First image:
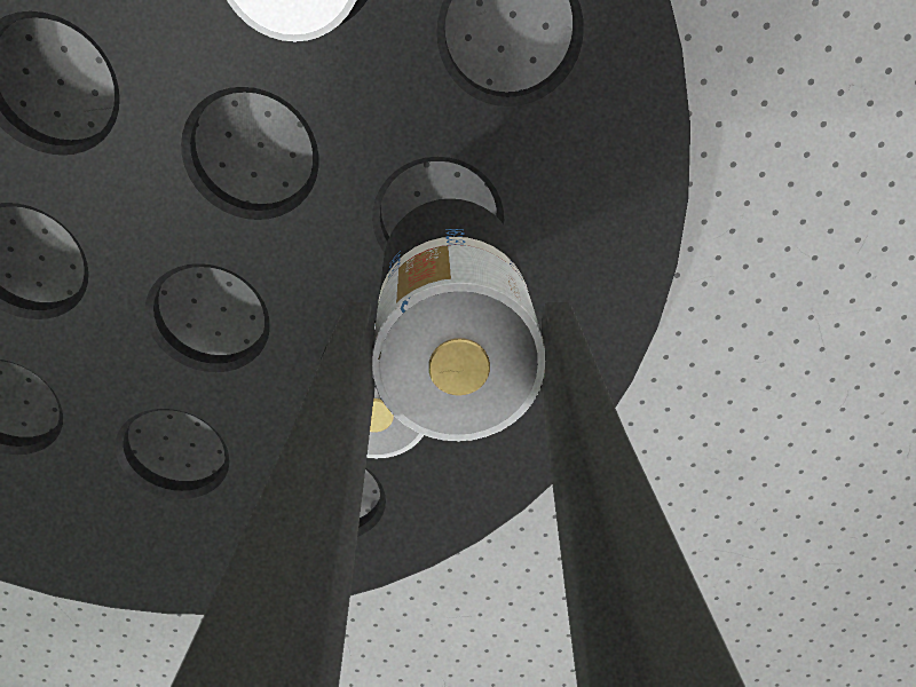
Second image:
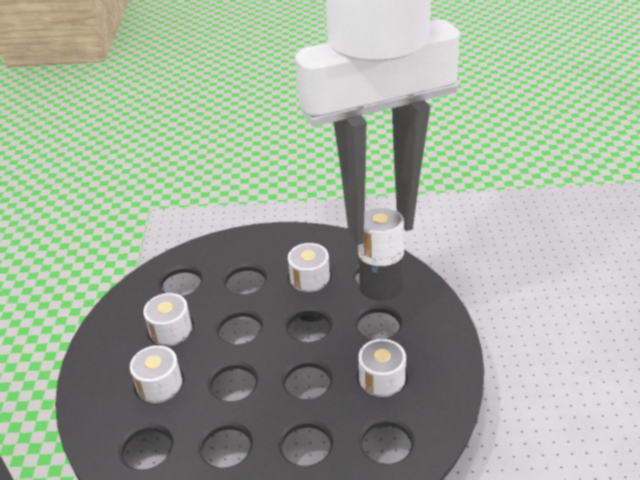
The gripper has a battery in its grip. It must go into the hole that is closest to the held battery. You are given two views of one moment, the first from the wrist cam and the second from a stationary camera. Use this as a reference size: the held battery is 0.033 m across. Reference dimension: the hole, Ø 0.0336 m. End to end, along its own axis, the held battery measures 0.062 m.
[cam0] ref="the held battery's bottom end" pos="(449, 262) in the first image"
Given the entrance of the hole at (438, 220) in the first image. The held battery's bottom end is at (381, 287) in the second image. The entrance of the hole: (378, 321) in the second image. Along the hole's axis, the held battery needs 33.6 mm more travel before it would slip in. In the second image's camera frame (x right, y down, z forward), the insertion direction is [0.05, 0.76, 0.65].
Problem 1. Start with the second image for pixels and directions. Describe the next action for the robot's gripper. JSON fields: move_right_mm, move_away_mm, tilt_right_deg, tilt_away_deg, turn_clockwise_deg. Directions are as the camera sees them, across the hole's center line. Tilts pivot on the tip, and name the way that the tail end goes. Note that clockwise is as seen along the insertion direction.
{"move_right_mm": -2.3, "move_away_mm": -3.7, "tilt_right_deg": 1, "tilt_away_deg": -7, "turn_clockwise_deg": 0}
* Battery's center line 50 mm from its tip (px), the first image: (457, 342)
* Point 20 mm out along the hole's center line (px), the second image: (378, 303)
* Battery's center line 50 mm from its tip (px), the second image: (380, 232)
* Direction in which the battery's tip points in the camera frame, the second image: [0.05, 0.83, 0.55]
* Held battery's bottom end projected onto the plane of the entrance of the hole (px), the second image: (381, 318)
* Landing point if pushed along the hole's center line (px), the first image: (450, 212)
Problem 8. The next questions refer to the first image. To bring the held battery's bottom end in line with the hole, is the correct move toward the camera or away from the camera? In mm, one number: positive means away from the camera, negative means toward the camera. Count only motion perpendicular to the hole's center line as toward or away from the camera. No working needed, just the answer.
2.7
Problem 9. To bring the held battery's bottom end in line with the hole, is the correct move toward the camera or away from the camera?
Away
